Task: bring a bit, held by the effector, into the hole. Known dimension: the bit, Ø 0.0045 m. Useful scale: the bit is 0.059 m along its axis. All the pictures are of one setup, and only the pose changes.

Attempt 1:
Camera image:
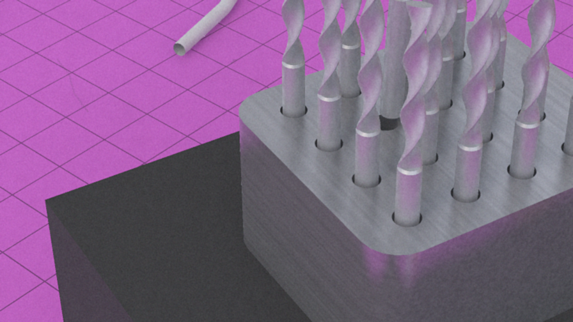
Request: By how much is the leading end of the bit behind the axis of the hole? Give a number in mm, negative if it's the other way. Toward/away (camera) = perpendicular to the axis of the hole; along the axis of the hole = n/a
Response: 2

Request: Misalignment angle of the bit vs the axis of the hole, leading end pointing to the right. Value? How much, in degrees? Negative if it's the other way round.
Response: -2.1

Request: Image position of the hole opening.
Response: (385, 122)

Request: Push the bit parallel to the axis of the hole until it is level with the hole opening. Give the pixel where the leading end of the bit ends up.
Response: (390, 118)

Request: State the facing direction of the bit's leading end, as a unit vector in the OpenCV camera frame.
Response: [-0.03, 0.83, 0.56]

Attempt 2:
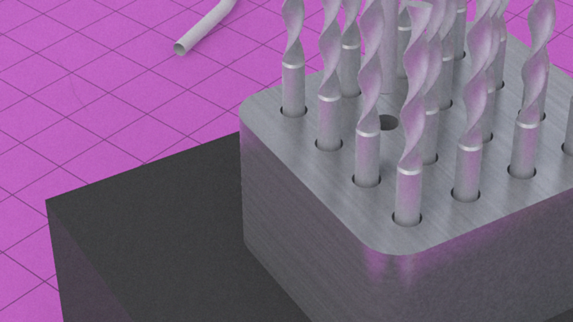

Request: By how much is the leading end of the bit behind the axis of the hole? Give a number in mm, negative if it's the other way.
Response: -3

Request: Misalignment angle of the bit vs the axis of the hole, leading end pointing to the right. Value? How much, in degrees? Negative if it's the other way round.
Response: 1.2

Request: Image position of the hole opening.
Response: (385, 122)

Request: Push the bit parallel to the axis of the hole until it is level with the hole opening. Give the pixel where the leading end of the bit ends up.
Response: (383, 131)

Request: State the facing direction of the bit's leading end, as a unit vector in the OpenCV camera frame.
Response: [0.02, 0.89, 0.46]

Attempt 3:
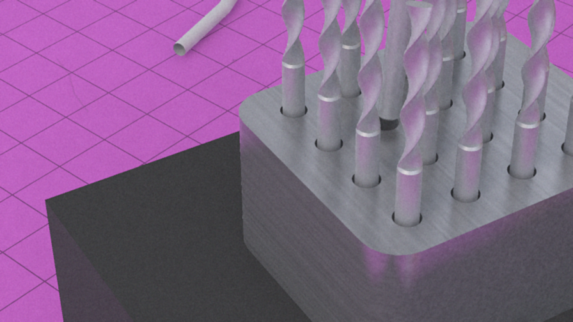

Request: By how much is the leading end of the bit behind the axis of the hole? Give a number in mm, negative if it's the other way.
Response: -1

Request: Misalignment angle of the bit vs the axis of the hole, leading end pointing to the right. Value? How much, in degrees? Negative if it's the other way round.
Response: -4.1

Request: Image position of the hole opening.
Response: (385, 122)

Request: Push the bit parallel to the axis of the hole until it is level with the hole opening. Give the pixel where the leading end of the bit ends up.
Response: (388, 125)

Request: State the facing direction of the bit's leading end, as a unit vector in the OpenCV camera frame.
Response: [-0.07, 0.87, 0.48]

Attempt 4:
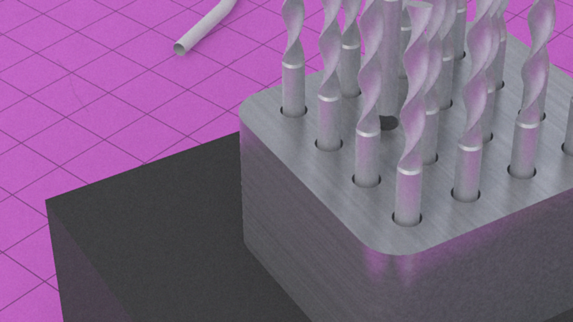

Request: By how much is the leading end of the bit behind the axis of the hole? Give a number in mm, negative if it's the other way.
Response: 0

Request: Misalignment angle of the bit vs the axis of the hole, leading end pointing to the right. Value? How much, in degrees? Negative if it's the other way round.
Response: 0.0

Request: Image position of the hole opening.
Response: (385, 122)

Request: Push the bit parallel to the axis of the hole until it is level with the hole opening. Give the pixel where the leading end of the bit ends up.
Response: (385, 122)

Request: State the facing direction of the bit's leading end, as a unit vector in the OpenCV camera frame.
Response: [0.01, 0.79, 0.61]

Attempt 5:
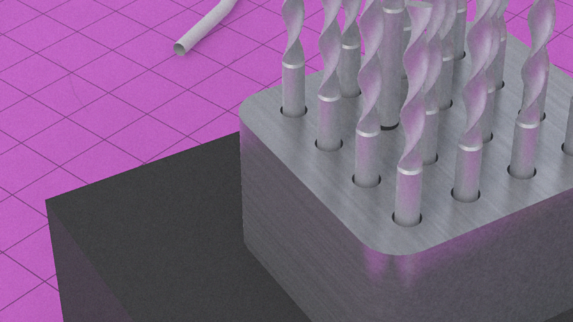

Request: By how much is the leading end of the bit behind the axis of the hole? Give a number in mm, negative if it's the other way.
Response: 0

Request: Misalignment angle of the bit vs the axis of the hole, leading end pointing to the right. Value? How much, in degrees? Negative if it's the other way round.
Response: -0.2

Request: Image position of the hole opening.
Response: (385, 122)

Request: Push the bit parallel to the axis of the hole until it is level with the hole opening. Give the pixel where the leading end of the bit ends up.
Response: (387, 122)

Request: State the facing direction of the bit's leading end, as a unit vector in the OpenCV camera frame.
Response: [0.01, 0.80, 0.61]

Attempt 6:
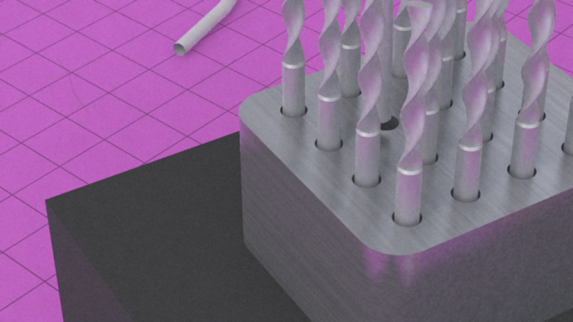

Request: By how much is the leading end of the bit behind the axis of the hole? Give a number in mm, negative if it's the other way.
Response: -2

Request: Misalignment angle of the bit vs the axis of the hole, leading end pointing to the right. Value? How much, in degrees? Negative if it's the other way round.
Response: 1.3

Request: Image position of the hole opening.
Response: (385, 122)

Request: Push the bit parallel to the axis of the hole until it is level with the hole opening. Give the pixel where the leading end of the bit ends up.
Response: (379, 129)

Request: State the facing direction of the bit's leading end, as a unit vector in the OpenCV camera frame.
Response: [0.02, 0.87, 0.50]

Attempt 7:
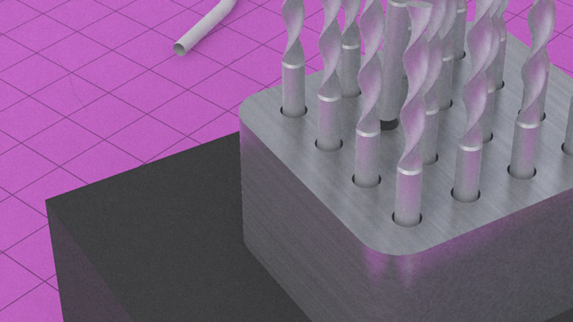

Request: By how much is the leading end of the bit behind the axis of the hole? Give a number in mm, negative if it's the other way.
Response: 0

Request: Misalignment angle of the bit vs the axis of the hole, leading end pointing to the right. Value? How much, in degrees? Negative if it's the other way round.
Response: -3.6

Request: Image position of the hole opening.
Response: (385, 122)

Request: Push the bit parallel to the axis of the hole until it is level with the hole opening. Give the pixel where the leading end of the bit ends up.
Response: (385, 122)

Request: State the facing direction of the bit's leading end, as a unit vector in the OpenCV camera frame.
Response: [-0.05, 0.80, 0.60]

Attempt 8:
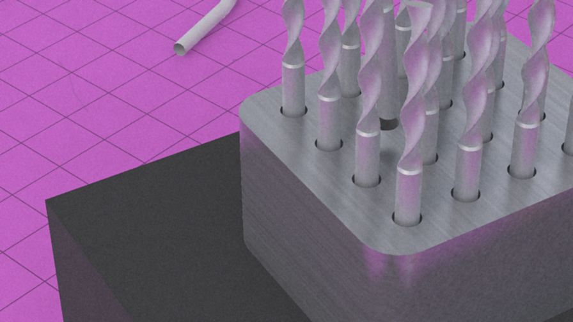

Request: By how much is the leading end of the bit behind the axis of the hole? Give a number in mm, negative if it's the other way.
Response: -4

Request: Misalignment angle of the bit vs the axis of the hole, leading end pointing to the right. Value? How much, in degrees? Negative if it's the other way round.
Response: 4.9

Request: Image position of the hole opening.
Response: (385, 122)

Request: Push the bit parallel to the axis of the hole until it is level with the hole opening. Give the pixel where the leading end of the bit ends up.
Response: (387, 133)

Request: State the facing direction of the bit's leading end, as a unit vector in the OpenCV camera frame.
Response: [0.10, 0.72, 0.69]
